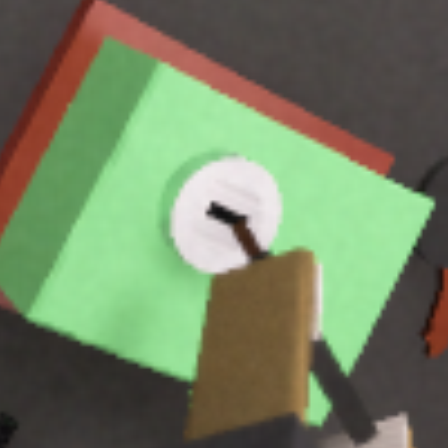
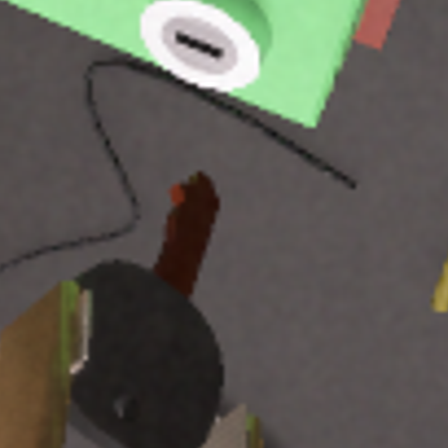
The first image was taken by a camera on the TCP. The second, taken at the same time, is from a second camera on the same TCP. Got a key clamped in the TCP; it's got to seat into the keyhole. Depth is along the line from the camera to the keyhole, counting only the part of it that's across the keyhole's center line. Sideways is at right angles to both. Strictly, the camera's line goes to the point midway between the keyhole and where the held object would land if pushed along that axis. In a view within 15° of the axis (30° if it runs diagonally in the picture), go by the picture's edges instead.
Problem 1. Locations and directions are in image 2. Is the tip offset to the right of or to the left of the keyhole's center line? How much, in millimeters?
10 mm right

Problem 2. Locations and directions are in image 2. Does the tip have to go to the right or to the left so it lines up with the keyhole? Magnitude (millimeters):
10 mm left

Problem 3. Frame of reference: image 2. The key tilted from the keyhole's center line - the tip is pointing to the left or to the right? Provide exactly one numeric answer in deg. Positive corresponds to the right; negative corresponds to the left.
-6

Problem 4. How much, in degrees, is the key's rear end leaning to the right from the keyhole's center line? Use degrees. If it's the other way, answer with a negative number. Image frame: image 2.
6

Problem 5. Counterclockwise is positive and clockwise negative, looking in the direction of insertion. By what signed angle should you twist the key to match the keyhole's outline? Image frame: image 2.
+32°

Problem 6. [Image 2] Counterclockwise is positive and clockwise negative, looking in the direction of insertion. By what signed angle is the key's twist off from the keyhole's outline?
-32°

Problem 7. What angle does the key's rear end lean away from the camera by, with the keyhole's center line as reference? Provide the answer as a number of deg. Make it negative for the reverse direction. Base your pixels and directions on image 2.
-12

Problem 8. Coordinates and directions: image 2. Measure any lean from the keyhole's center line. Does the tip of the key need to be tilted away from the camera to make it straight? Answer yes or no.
no
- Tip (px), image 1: (243, 235)
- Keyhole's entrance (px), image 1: (227, 216)
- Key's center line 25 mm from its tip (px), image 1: (286, 307)
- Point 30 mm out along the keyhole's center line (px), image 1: (309, 268)
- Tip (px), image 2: (200, 178)
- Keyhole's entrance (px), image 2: (199, 45)
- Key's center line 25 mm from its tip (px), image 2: (159, 298)
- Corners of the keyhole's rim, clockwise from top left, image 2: (176, 30), (224, 50), (221, 60), (174, 41)
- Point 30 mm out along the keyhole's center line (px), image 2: (125, 181)
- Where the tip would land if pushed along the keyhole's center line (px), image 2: (255, 68)
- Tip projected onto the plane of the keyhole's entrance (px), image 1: (182, 195)

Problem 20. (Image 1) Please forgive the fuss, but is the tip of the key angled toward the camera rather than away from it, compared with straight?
No

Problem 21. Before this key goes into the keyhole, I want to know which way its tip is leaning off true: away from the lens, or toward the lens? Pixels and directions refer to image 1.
Away from the lens
